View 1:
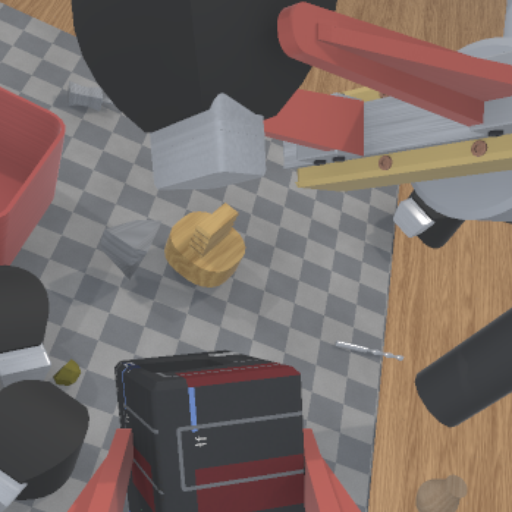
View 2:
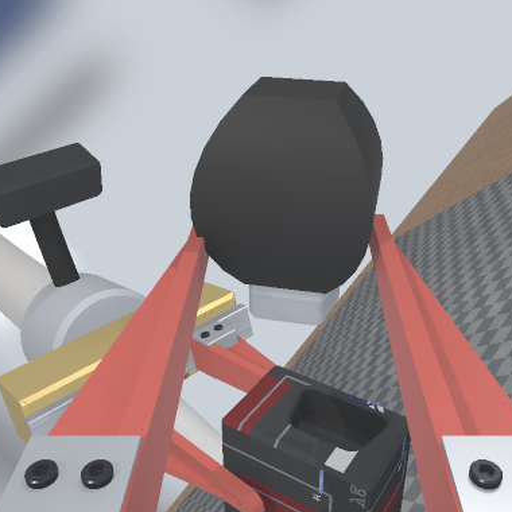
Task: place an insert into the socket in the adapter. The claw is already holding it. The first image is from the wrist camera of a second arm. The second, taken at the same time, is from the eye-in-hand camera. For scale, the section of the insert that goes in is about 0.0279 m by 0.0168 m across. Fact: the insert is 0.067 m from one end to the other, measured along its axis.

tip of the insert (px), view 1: (212, 181)
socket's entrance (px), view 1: (182, 362)
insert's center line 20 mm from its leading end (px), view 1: (206, 89)
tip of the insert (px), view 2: (290, 307)
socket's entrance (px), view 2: (334, 417)
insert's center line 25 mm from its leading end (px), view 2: (292, 233)
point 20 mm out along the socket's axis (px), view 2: (338, 369)
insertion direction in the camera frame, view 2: [-0.02, 0.90, 0.44]
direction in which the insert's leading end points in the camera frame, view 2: [-0.02, 0.90, 0.44]
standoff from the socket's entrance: 43 mm
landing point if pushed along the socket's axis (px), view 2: (287, 415)
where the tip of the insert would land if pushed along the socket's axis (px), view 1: (225, 364)
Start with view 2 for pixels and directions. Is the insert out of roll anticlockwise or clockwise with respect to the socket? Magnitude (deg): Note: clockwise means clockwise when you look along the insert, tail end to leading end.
20 degrees anticlockwise
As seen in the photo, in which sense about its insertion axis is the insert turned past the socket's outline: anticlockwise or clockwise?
anticlockwise
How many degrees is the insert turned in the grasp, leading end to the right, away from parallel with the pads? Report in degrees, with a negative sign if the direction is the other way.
-2
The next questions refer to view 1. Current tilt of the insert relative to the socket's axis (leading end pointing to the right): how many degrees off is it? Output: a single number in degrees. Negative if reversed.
0
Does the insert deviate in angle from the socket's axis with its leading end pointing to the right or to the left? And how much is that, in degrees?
0 degrees
